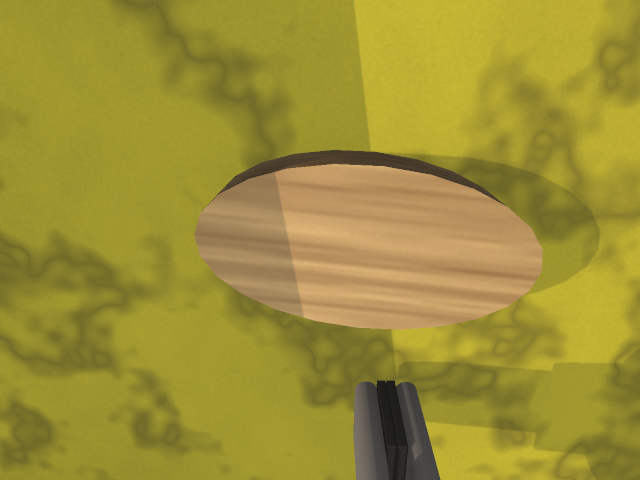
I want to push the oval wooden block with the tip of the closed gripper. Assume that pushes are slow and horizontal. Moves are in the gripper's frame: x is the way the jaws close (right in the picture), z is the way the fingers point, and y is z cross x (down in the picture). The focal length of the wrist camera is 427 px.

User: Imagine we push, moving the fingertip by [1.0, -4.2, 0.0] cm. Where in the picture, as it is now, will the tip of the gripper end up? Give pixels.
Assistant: [437, 267]

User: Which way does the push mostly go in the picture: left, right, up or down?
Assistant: up

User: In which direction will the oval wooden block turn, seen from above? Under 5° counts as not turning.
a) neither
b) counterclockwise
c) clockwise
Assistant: b
